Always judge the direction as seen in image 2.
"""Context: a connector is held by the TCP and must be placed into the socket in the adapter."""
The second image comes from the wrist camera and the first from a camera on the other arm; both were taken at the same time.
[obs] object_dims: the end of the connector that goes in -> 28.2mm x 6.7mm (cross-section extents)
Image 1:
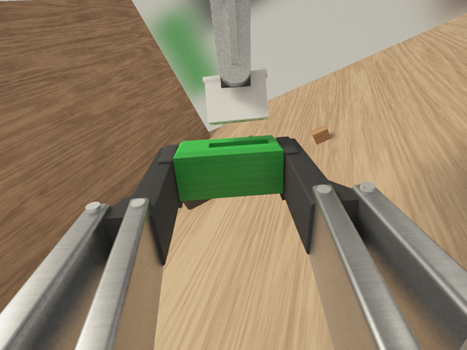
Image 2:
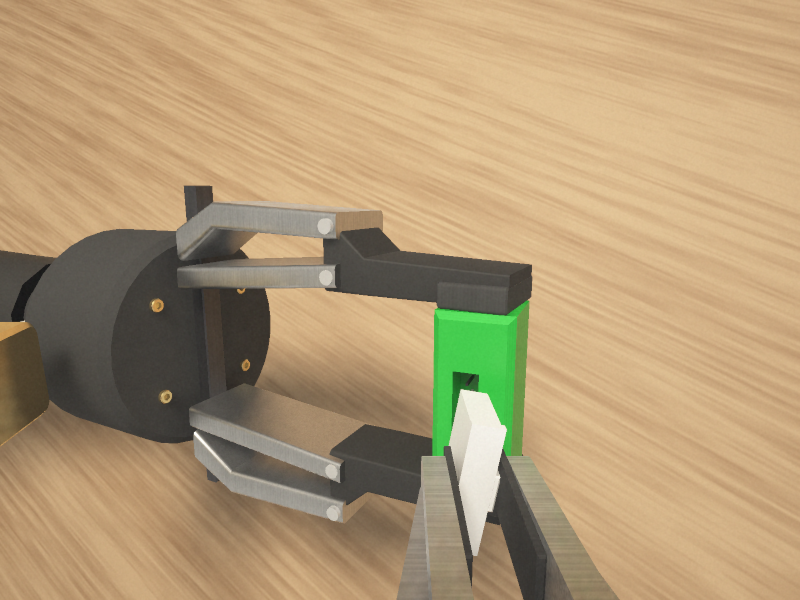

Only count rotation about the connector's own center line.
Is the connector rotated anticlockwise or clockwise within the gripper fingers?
clockwise
